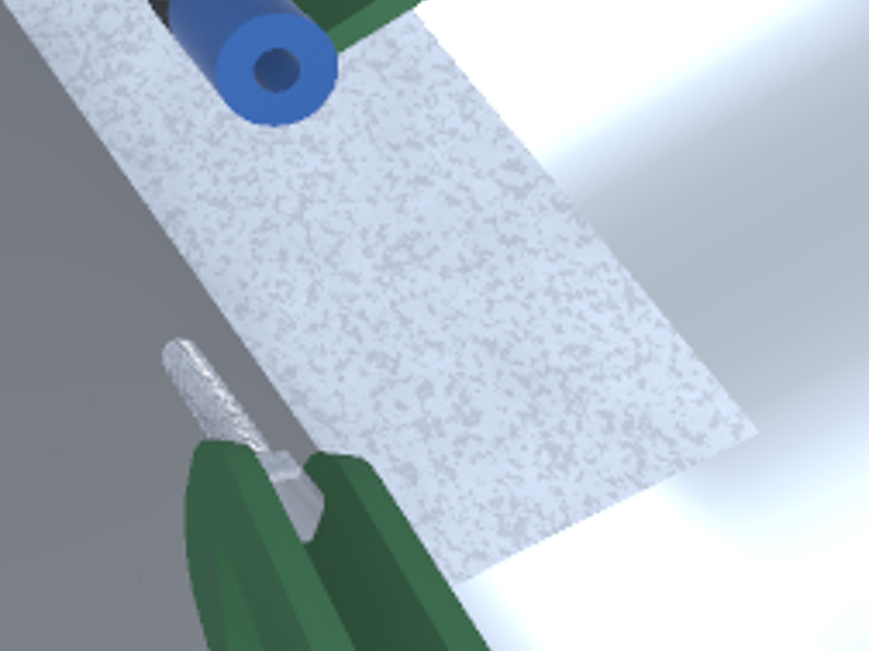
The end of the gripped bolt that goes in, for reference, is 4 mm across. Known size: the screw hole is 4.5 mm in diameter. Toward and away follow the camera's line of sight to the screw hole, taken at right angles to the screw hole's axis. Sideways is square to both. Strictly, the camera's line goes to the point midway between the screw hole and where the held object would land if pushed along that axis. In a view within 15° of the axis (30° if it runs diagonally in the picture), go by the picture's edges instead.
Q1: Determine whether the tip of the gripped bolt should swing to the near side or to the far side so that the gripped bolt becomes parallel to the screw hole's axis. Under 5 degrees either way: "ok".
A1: ok

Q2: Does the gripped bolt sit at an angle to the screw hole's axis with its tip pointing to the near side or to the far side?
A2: Far side

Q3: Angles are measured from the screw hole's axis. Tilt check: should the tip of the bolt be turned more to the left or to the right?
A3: right

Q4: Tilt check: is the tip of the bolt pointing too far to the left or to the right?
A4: left

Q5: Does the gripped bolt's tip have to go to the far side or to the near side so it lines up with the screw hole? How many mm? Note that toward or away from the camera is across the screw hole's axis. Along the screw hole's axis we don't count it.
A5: Near side, 19.1 mm

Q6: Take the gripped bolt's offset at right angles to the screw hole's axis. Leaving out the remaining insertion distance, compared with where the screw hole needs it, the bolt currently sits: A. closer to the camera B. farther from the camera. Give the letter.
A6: B
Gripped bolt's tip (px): x=180, y=356
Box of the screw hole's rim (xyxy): [253, 48, 300, 92]
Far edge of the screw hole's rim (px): x=288, y=88
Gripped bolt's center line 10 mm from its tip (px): x=220, y=416
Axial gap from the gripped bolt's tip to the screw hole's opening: 2.7 mm
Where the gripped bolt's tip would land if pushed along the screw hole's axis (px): x=172, y=339
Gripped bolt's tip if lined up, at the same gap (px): x=287, y=82
